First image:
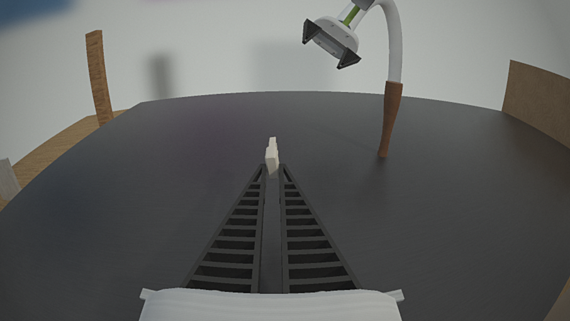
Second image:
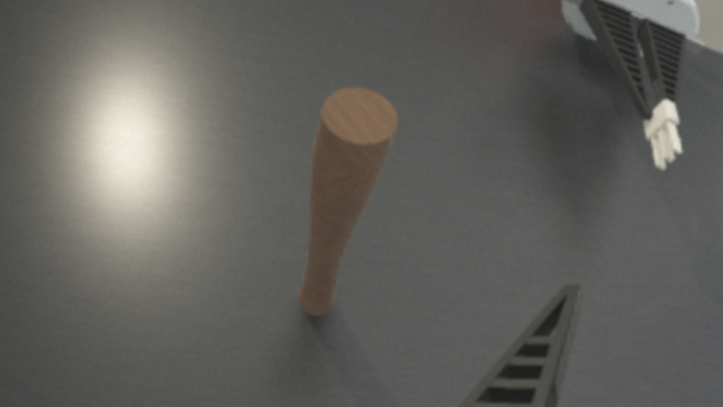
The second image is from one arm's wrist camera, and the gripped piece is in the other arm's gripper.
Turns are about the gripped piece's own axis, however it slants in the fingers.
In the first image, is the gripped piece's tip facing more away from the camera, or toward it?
away

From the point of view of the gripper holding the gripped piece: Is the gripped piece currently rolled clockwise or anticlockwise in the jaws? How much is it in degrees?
anticlockwise, 8 deg

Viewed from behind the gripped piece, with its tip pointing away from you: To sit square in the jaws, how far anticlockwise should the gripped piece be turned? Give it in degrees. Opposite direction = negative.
-8

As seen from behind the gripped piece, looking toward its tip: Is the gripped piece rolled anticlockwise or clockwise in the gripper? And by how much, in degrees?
anticlockwise, 8 deg
